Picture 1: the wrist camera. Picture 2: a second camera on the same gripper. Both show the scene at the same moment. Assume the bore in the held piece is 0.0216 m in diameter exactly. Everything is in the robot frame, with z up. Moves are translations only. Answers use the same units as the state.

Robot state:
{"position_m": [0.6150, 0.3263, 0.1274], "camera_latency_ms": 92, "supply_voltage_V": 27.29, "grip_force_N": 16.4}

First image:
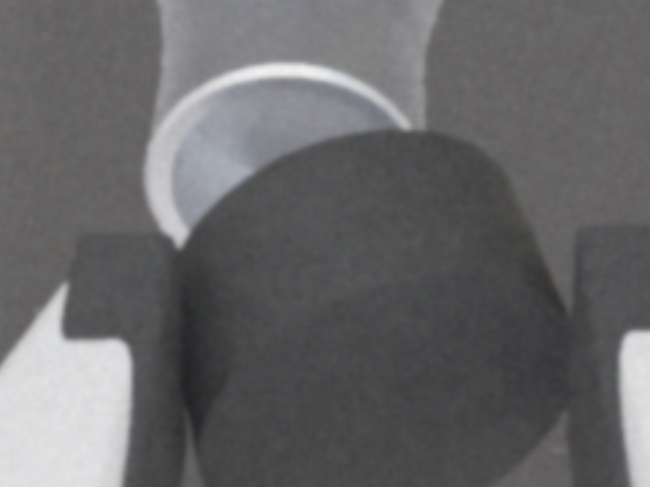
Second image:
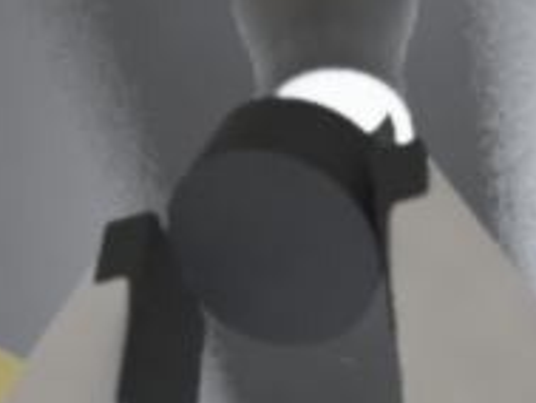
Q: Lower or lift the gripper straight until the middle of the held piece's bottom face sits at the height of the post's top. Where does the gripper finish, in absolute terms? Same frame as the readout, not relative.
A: [0.6150, 0.3263, 0.1199]
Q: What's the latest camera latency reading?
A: 92 ms
